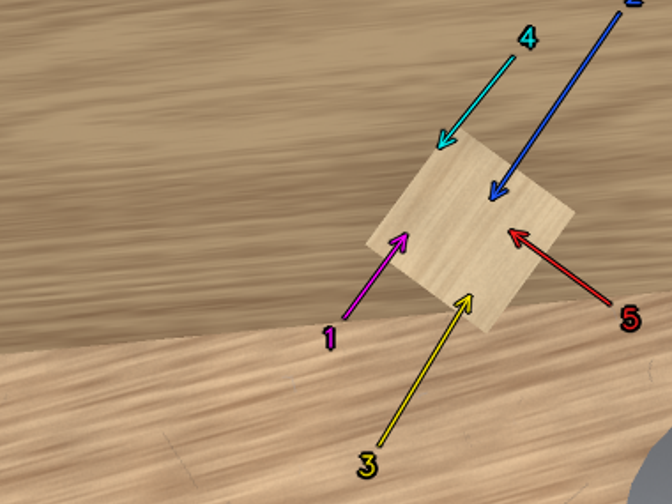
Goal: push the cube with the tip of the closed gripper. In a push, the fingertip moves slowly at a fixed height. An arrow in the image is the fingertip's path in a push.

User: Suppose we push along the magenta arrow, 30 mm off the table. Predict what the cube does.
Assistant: It slides, and turns clockwise by about 25° (seen from above).
